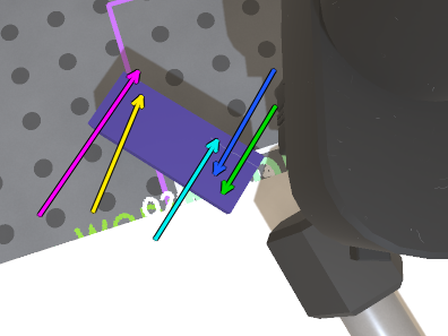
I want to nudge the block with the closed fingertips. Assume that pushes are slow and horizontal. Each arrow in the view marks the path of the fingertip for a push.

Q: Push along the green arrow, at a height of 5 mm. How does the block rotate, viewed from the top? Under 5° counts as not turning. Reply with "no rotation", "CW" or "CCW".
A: CW
